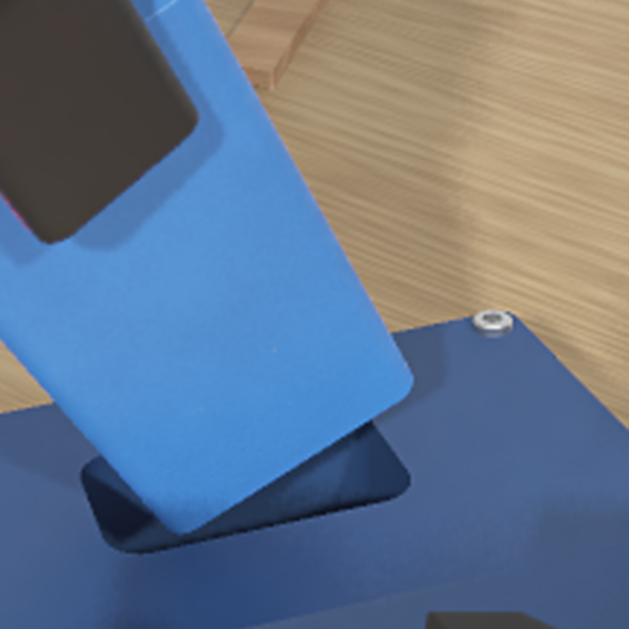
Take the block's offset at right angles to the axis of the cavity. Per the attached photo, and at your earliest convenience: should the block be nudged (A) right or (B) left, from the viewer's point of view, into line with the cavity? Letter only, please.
B

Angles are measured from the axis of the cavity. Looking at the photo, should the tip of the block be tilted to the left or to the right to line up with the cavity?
To the left.

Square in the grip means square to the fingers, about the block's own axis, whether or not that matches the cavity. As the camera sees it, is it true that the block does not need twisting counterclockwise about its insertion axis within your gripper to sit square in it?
No

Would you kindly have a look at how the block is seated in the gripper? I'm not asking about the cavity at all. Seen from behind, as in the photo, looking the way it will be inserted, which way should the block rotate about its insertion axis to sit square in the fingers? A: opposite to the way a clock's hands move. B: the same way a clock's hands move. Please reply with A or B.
A

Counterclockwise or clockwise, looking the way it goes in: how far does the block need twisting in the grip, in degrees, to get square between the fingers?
counterclockwise, 10 degrees

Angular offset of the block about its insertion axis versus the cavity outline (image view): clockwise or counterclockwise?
counterclockwise

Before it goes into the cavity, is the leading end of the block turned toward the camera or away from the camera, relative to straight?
away

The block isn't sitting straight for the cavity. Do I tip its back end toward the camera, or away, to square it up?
Away

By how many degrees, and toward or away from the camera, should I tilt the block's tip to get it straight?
23 degrees, toward the camera.
